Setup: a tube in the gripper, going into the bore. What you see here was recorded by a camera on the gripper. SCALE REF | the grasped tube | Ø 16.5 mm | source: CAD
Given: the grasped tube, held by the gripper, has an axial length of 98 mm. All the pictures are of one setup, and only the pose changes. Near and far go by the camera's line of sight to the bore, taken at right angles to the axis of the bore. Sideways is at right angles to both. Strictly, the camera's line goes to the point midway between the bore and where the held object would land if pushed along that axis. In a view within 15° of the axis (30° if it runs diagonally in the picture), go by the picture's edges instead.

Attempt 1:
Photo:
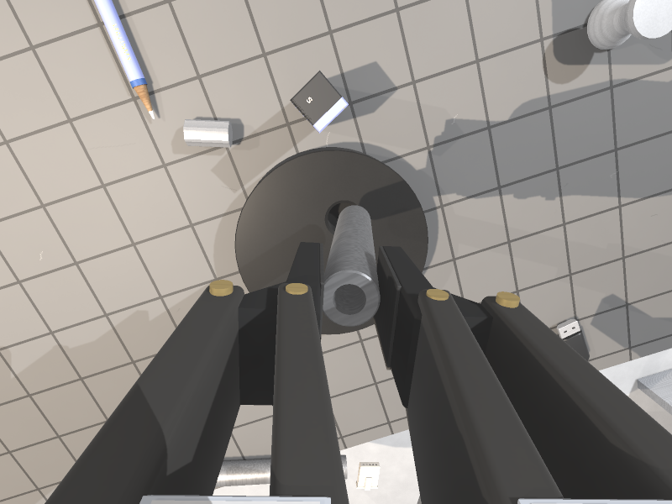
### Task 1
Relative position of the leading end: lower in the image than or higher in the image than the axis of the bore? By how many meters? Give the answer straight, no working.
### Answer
higher, 0.005 m

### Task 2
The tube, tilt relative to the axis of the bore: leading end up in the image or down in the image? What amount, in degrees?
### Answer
down, 2°

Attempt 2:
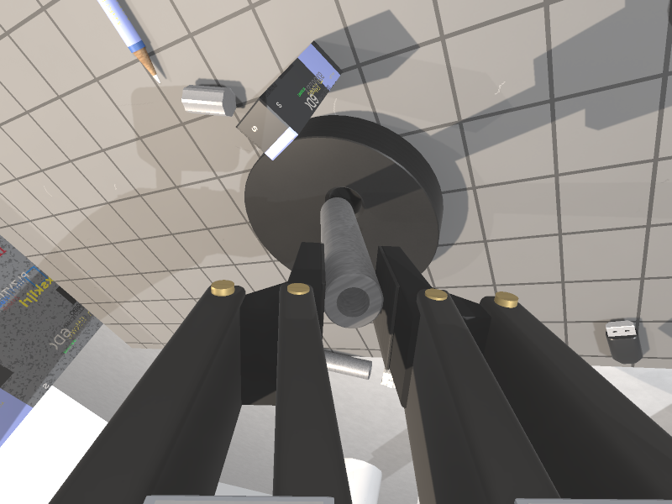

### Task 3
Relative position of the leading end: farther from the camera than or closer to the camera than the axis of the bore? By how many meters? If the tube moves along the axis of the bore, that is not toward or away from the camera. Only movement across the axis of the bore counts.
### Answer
closer, 0.004 m

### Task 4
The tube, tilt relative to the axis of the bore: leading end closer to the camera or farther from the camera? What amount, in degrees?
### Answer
farther, 31°

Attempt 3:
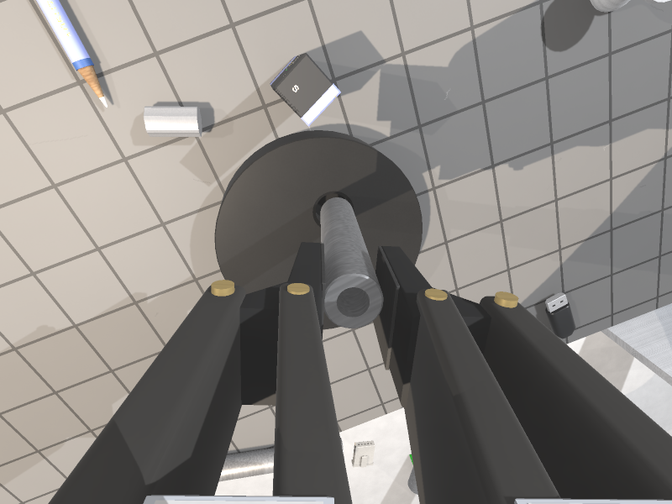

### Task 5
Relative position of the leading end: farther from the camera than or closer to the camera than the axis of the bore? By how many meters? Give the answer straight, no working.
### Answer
closer, 0.002 m

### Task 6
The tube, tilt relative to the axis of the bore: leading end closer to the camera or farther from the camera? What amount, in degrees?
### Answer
farther, 8°

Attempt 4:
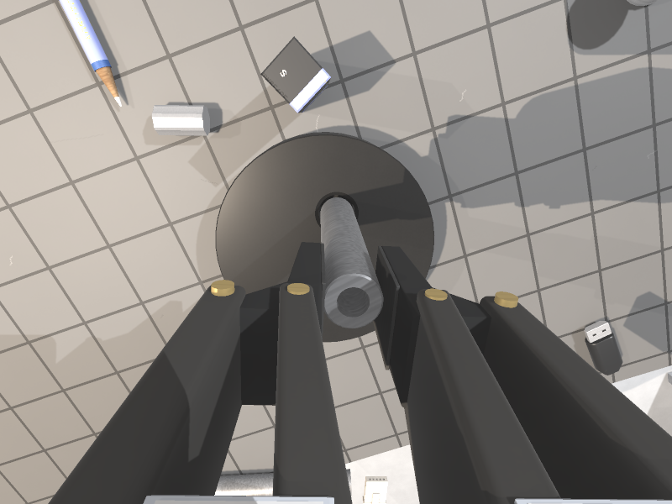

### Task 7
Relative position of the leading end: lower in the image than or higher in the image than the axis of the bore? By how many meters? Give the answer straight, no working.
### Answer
0.000 m

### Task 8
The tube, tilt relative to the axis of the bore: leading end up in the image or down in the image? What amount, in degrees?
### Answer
0°

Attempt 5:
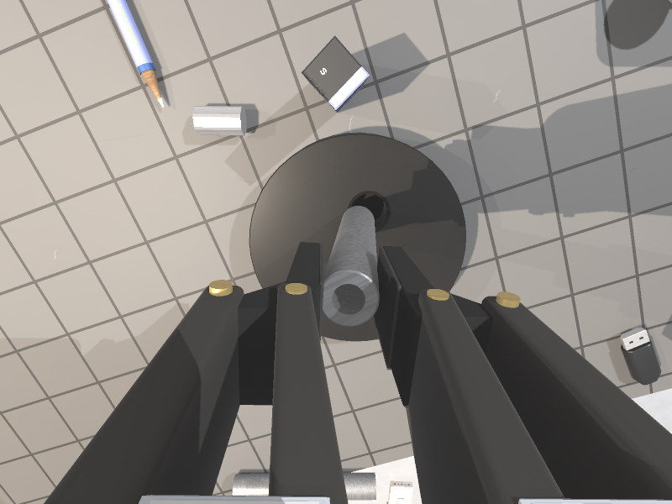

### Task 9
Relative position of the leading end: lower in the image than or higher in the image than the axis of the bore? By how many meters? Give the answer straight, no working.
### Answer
lower, 0.004 m

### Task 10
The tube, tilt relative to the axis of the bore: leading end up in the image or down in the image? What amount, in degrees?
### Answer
down, 2°

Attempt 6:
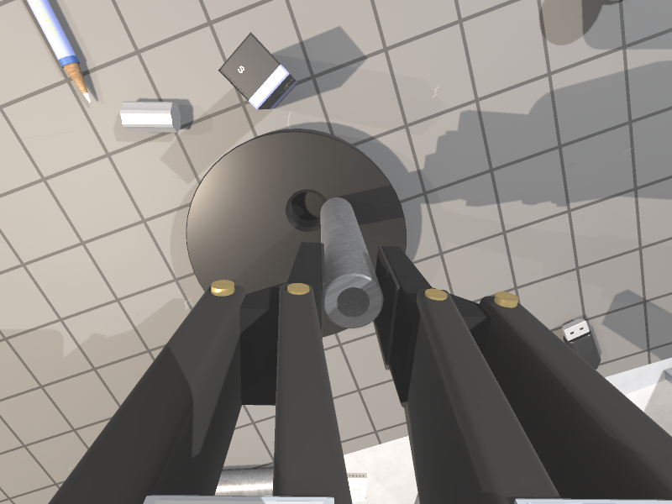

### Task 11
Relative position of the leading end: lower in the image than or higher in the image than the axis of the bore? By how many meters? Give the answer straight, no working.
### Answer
lower, 0.002 m

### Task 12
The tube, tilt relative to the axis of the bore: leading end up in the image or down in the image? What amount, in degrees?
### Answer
down, 1°

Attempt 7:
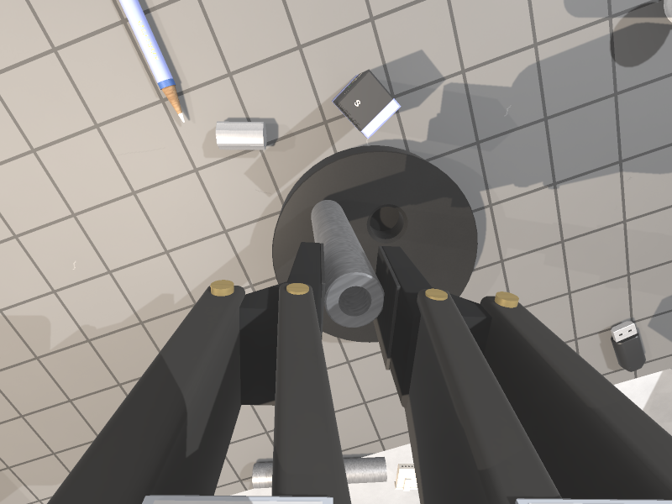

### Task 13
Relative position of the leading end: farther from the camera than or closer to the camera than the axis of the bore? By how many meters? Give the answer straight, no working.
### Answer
closer, 0.017 m

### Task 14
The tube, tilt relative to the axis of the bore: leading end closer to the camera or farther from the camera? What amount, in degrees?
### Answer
farther, 2°

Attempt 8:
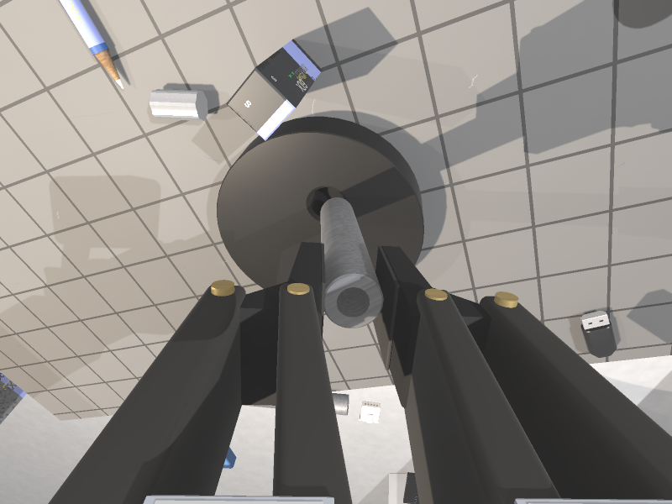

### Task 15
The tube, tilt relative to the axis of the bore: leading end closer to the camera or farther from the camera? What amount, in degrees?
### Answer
farther, 19°
